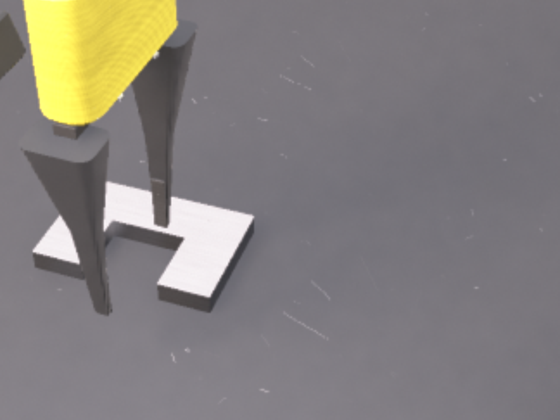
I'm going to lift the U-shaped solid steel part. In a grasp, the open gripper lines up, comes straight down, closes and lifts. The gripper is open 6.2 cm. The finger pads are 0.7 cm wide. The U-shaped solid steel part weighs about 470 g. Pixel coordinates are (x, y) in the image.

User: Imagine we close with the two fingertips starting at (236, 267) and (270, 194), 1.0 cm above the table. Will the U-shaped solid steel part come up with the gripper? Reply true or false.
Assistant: false
